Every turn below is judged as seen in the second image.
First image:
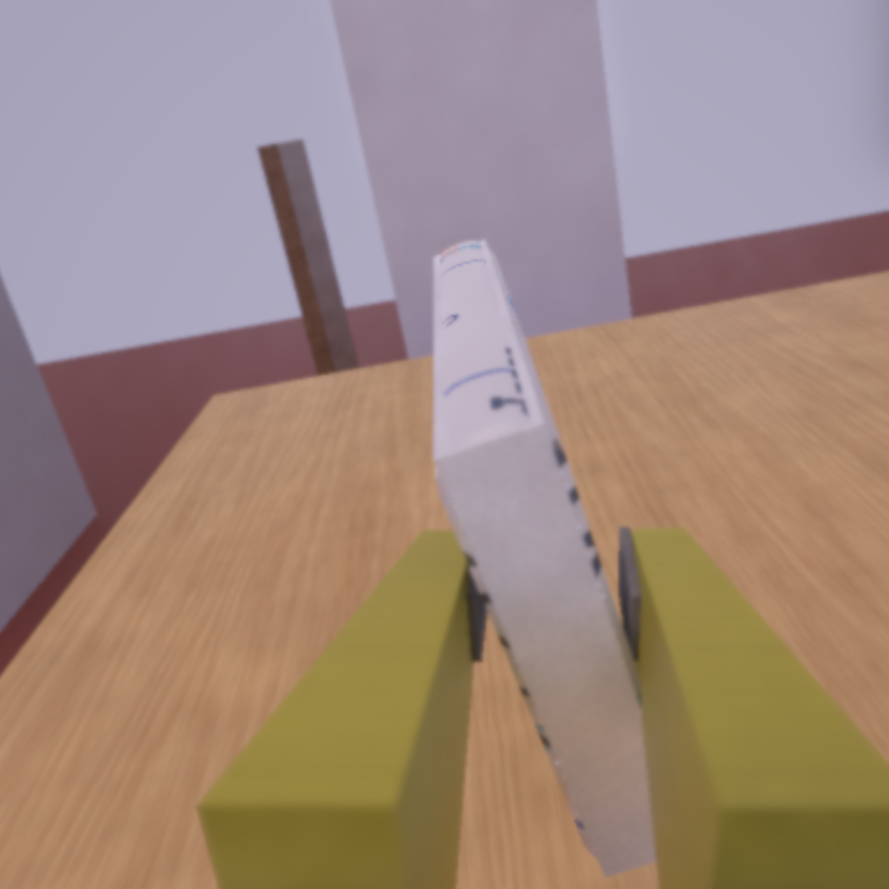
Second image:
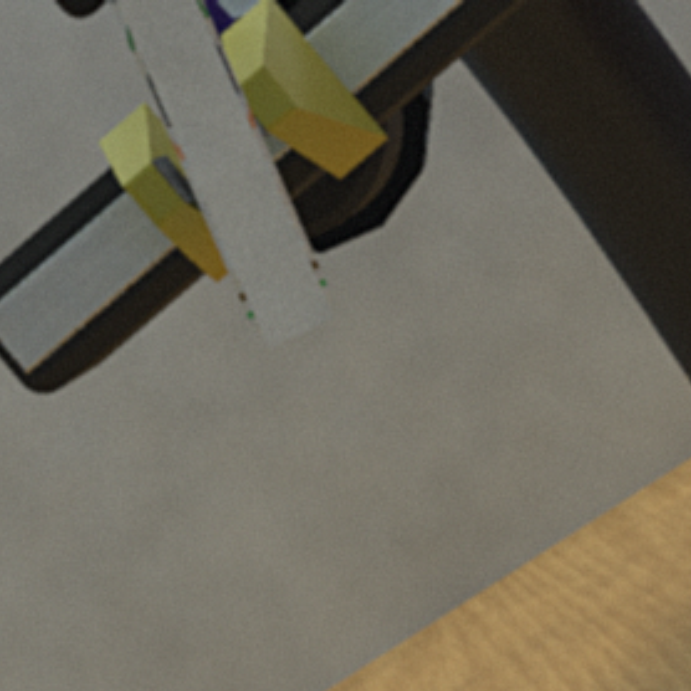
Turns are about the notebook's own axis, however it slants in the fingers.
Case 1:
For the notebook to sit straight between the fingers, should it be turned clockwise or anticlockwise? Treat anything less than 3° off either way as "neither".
Anticlockwise
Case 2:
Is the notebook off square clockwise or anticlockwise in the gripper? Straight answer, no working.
Clockwise
